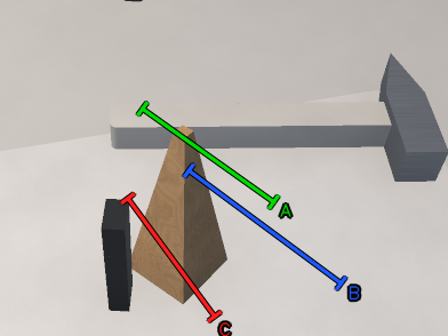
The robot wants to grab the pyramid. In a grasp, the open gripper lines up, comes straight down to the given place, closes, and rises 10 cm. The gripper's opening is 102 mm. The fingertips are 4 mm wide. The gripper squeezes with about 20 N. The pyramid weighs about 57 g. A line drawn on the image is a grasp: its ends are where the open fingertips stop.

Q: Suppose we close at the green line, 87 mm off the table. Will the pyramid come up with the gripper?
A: No.
